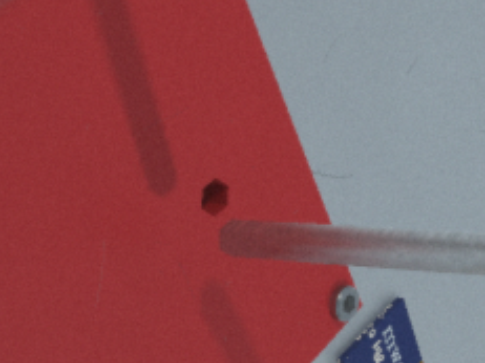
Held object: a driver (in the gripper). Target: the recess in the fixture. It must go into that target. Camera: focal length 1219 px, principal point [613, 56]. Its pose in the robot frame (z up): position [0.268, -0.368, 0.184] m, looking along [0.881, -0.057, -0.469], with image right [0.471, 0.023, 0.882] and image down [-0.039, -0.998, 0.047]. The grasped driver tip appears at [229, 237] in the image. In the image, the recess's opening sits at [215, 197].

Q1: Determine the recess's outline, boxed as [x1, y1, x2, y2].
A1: [201, 178, 228, 216]

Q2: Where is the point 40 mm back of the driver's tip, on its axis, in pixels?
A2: [437, 251]

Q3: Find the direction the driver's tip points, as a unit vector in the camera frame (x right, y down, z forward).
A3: [-0.88, 0.02, 0.48]

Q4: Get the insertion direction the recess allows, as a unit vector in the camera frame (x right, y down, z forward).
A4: [-0.88, -0.05, 0.47]

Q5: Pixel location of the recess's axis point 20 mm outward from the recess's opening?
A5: [307, 210]

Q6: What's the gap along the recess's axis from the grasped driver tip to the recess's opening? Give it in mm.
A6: 10.9 mm

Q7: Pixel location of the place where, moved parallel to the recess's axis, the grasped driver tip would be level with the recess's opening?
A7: [179, 229]

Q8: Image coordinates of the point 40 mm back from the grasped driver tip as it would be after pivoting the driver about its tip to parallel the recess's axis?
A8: [438, 271]

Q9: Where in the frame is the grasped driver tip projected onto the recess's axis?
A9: [264, 204]

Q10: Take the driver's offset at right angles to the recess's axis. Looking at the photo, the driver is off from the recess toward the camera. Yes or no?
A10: Yes

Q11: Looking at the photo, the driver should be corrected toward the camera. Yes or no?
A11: No

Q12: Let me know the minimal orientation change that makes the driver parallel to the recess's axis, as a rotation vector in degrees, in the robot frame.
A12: [4, 0, 0]

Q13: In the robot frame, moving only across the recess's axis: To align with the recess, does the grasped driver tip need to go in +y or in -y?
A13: +y

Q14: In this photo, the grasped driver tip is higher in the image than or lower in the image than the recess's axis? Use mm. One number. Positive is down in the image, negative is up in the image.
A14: +6.0

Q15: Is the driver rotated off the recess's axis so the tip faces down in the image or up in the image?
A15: down

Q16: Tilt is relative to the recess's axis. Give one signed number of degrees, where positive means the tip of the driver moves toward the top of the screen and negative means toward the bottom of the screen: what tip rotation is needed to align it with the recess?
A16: 3.8

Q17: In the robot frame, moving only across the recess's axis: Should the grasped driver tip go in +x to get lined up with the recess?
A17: yes

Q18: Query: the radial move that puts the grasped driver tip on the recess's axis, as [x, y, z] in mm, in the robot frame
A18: [7.5, 4.2, 0.0]
